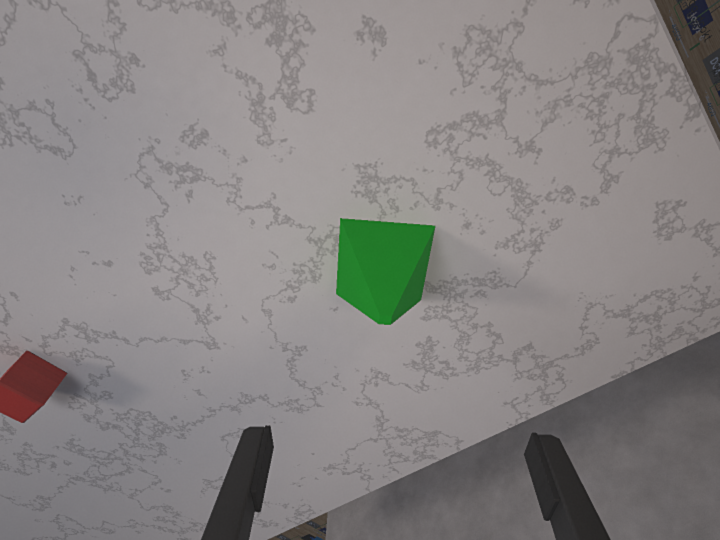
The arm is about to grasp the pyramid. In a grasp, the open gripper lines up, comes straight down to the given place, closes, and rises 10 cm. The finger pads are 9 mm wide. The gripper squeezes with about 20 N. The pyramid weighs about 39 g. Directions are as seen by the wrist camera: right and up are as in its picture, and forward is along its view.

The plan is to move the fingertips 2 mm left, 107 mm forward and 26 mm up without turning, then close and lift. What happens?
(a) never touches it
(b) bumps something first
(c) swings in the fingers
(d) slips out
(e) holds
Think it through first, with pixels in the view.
Open fingertips: (310, 305) and (443, 308)
Their height above the table: 30 mm
Way in: clear.
The fingers overlap it by 18 mm from their tips.
Width at the pads: 22 mm
Once gripped, the pads press on it about 25° from head-on.
Weight: about 39 g
Center of mass: (383, 276), 7 mm horizontally from the middle of where it's gripped
The pads can hold that.
Answer: e

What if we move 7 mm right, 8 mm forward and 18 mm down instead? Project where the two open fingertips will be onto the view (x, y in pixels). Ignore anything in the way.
(302, 489) and (541, 496)

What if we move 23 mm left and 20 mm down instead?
(183, 514) and (437, 521)

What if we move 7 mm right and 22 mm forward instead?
(308, 409) and (522, 414)

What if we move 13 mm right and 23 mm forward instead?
(329, 409) and (542, 414)
